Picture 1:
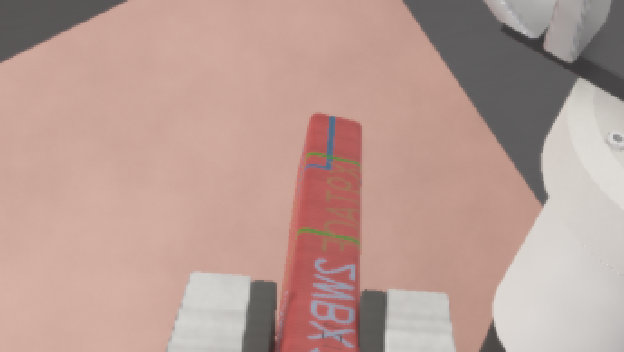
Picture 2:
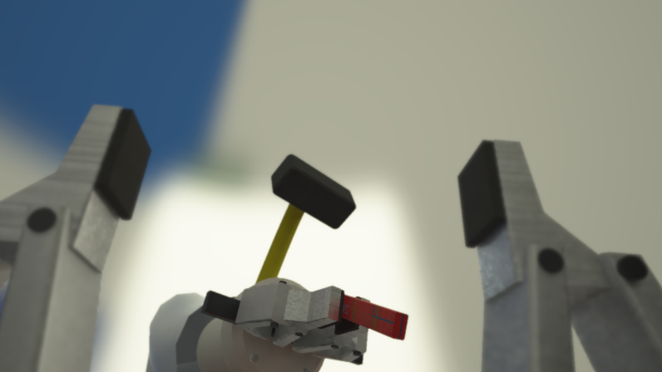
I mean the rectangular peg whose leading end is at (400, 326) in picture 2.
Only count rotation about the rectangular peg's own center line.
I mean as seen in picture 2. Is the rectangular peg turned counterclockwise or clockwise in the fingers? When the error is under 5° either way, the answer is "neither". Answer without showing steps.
Counterclockwise

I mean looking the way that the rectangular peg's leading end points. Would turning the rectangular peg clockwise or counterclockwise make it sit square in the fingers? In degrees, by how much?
8° counterclockwise

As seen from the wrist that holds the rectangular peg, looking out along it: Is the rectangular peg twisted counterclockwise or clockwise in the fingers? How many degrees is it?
8° clockwise

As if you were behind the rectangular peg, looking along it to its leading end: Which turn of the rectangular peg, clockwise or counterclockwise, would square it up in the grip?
Counterclockwise
